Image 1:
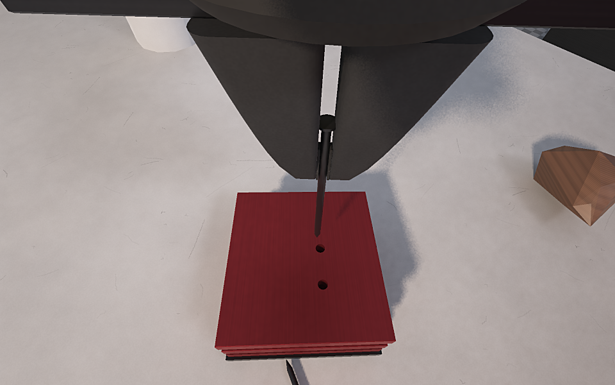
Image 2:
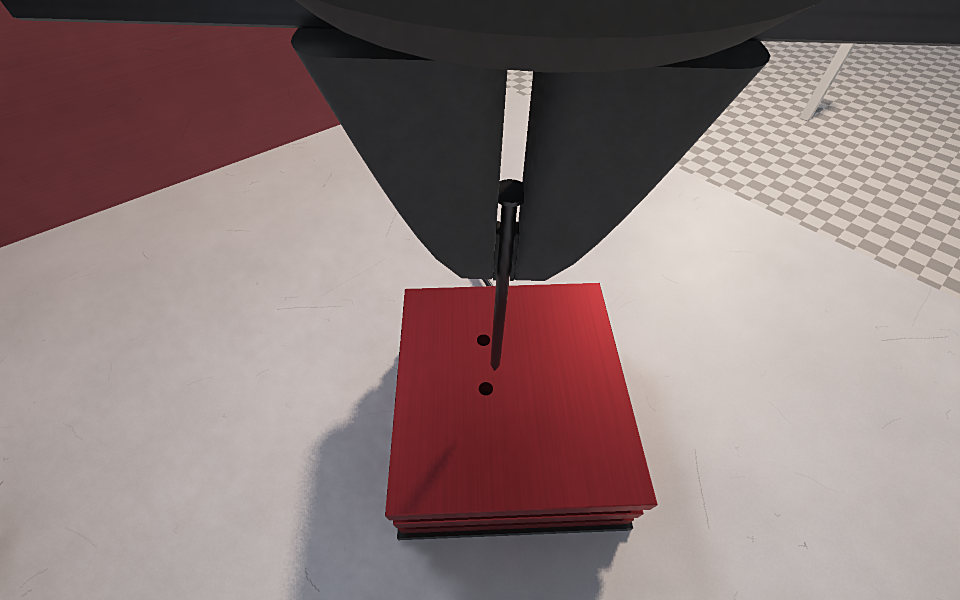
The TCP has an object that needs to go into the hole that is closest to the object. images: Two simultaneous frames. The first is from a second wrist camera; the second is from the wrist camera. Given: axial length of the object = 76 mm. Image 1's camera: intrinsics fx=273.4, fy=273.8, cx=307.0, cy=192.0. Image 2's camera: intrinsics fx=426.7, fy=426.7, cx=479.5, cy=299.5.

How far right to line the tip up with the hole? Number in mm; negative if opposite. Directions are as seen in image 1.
+2.8
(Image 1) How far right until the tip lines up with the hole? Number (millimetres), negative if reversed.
+2.8
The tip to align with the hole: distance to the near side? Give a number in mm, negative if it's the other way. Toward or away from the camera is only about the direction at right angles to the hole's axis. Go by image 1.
-0.7
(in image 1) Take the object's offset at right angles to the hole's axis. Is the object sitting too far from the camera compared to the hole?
No
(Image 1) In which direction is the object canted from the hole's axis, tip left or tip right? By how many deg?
1° right
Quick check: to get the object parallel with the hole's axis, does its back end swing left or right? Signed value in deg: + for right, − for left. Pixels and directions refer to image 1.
+1
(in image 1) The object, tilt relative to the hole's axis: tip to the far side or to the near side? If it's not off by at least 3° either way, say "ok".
ok
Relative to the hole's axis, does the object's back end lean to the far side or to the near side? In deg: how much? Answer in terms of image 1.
0°
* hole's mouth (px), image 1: (320, 248)
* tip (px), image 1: (316, 237)
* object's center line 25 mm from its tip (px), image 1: (319, 211)
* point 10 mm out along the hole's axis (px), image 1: (321, 240)
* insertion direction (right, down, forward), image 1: [-0.03, 0.60, 0.80]
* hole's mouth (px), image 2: (485, 388)
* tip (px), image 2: (494, 370)
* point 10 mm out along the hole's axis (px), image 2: (486, 376)
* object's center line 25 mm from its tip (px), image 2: (498, 330)
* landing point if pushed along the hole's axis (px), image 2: (493, 388)
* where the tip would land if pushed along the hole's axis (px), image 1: (315, 248)
